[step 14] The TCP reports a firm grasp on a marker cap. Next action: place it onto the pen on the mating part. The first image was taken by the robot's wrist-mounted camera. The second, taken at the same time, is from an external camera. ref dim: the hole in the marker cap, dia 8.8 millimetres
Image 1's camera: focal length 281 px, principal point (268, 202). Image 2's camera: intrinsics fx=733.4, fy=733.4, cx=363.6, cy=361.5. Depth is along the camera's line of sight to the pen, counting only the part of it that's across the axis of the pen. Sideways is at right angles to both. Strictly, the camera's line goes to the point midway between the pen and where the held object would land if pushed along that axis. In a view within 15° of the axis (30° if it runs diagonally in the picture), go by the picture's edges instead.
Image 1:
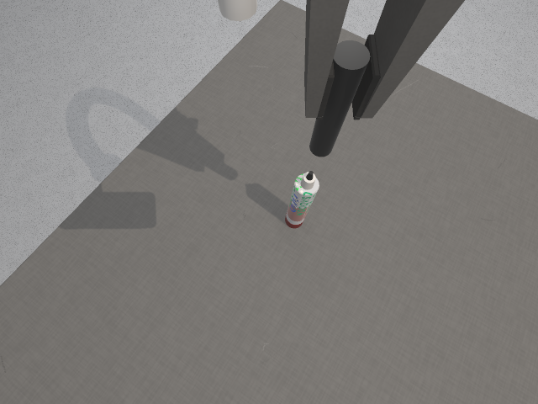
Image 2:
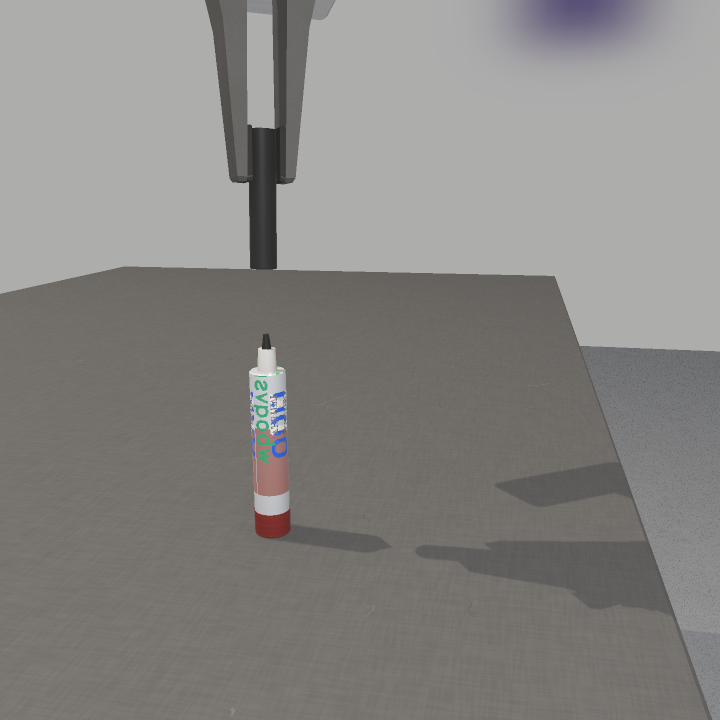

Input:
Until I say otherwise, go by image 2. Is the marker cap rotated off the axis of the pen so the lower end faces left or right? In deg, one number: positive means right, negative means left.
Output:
-1

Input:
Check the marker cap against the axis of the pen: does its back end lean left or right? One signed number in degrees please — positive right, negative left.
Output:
+1

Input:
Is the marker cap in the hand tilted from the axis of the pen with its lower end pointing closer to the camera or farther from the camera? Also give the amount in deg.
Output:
3 deg closer

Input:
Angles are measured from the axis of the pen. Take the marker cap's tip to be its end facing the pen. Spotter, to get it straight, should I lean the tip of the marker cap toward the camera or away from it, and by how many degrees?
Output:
Away from the camera, 3°

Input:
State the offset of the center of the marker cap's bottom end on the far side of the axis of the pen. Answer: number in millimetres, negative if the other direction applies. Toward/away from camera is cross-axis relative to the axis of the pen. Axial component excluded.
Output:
+0.2
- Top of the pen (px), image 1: (311, 172)
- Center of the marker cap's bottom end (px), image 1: (320, 147)
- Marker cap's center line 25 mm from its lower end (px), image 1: (331, 115)
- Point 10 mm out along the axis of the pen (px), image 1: (314, 164)
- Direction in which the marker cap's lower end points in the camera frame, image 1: [0.01, 0.31, 0.95]
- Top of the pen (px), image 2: (266, 334)
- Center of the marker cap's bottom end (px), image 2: (263, 268)
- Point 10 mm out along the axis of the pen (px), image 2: (265, 310)
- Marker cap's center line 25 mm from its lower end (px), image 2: (262, 206)
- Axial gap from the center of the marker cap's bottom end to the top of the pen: 27.2 mm
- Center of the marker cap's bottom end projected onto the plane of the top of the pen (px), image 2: (265, 334)
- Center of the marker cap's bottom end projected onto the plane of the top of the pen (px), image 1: (311, 173)
